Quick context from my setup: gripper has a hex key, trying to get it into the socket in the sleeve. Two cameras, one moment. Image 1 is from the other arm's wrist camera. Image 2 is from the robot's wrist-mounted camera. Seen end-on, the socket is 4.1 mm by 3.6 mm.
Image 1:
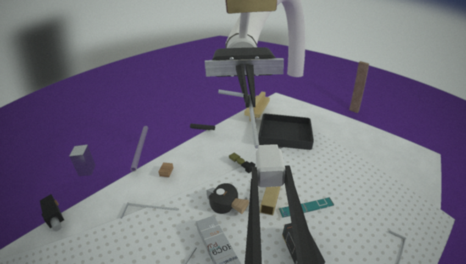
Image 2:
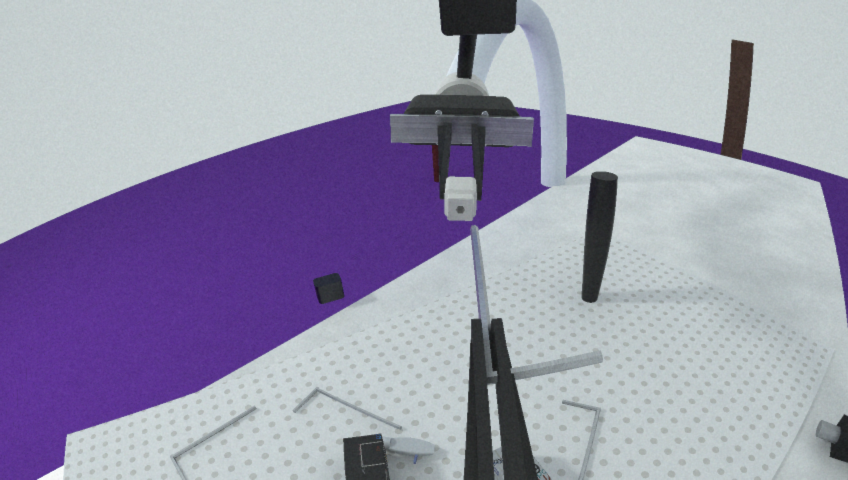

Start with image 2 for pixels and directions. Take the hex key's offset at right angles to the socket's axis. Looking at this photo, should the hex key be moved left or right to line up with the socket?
It should be moved left.

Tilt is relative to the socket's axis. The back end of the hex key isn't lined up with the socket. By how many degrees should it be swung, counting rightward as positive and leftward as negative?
-2.2°

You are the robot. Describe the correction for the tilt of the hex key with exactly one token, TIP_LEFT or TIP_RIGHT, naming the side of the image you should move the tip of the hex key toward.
TIP_RIGHT

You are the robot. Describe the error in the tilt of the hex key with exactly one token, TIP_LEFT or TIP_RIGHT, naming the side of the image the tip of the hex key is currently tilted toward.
TIP_LEFT

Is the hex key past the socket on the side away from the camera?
Yes

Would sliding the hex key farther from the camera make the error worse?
Yes
